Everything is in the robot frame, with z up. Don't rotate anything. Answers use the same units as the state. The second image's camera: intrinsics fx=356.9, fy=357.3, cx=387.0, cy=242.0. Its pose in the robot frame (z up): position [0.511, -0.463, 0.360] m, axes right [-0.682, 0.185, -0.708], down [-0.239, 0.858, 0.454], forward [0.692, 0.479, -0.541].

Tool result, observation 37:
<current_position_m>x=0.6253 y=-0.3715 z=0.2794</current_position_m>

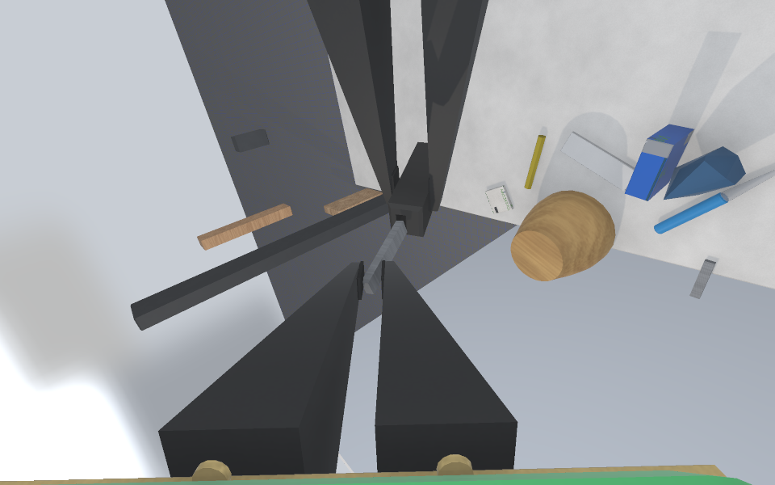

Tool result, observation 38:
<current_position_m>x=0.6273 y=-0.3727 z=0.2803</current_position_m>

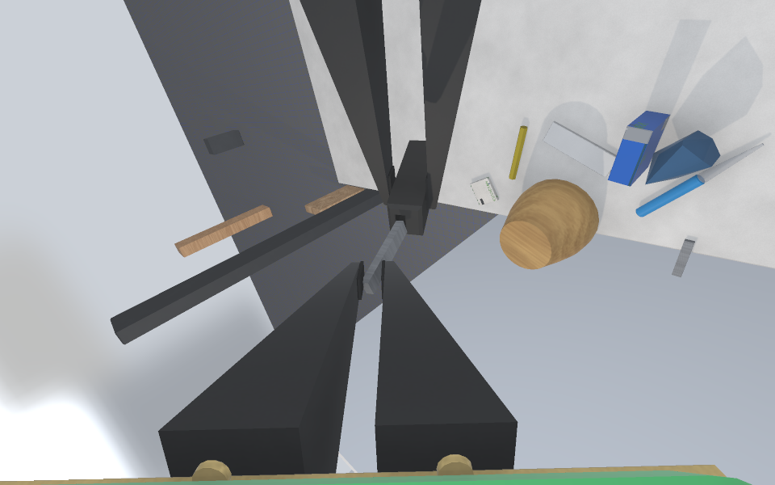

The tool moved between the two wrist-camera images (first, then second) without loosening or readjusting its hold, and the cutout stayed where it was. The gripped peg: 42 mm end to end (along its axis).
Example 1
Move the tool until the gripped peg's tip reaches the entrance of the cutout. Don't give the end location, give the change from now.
x=0.0029 y=-0.0009 z=-0.0022
